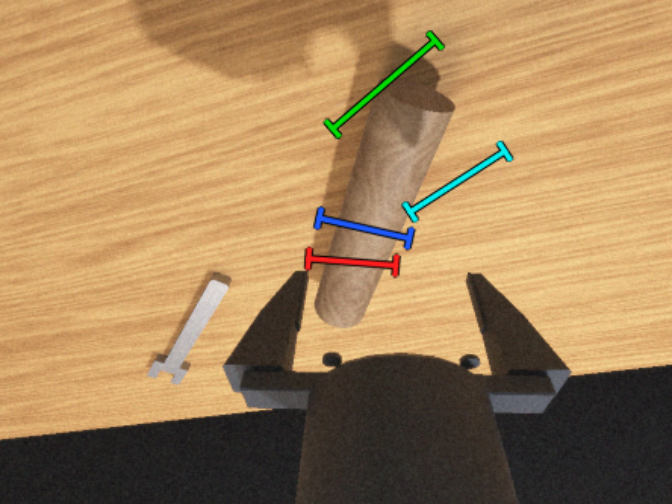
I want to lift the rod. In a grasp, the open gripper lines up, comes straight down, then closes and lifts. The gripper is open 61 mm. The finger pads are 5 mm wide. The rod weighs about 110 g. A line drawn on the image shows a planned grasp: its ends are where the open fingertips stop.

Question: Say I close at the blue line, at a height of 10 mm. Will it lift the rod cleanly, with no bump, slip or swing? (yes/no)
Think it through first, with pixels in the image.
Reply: Open fingertips: (319, 218) and (409, 238)
Way in: clear.
The fingers overlap it by 29 mm from their tips.
Width at the pads: 38 mm
Once gripped, the pads press on it head-on.
Weight: about 110 g
Center of mass: (369, 224), 11 mm horizontally from the middle of where it's gripped
The pads can hold that.
Answer: yes
